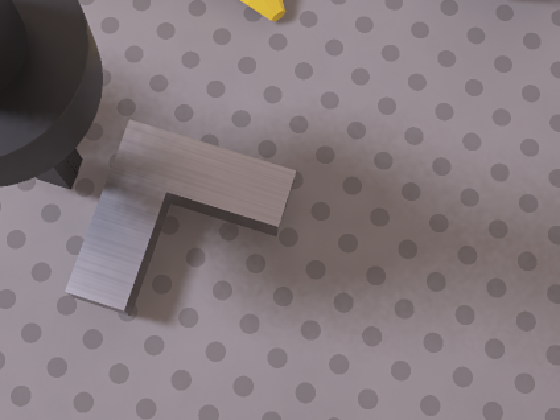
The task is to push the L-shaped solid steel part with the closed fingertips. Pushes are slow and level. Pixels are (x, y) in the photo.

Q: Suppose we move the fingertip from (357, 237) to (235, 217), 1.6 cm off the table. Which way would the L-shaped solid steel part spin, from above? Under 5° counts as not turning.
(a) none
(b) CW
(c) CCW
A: a
